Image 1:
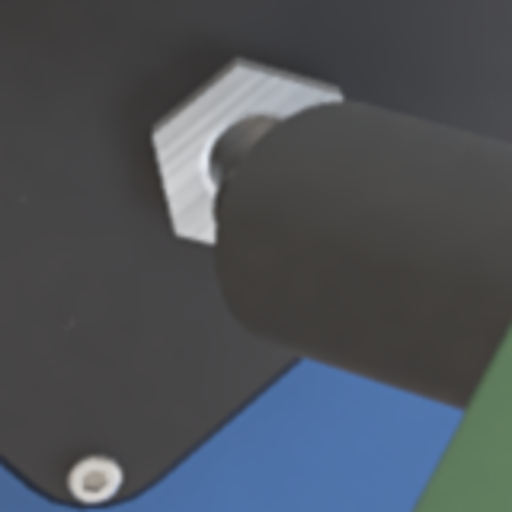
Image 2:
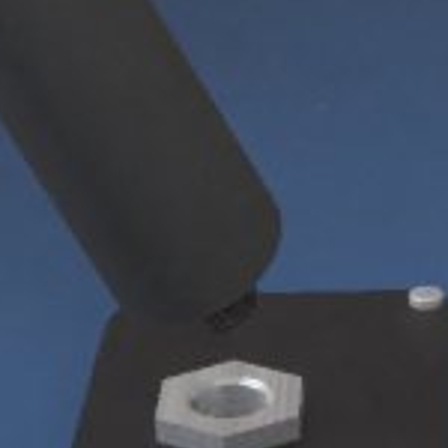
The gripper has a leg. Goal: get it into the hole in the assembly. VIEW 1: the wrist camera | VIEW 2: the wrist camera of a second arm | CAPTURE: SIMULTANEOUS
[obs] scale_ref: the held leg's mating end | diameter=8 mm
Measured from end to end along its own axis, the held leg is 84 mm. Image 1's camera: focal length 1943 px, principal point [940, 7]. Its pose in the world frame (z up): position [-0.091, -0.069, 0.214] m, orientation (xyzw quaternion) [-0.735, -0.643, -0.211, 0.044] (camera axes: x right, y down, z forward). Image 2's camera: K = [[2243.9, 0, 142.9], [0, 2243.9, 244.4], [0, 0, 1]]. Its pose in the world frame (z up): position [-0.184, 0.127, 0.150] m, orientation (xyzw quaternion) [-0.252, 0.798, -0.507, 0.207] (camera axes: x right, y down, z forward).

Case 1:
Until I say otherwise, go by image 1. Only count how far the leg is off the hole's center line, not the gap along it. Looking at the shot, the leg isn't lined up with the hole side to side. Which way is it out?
Left
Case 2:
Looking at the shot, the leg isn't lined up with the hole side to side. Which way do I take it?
Right
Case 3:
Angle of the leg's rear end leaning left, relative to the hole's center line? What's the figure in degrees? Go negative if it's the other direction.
-31
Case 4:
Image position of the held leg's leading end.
[248, 202]
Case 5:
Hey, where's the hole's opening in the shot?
[259, 164]
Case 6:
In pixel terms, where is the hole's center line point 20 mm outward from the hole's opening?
[271, 228]
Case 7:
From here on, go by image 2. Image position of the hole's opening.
[229, 397]
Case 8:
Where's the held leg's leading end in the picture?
[231, 308]
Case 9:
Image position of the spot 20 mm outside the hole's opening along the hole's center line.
[219, 250]
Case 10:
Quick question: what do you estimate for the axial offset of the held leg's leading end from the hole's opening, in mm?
12 mm
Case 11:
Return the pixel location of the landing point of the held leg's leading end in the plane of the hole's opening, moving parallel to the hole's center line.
[237, 392]
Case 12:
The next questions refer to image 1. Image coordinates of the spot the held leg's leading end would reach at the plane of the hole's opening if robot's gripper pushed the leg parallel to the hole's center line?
[243, 166]
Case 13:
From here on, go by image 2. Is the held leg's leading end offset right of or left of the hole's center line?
right
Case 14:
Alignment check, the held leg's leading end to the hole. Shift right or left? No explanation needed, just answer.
left
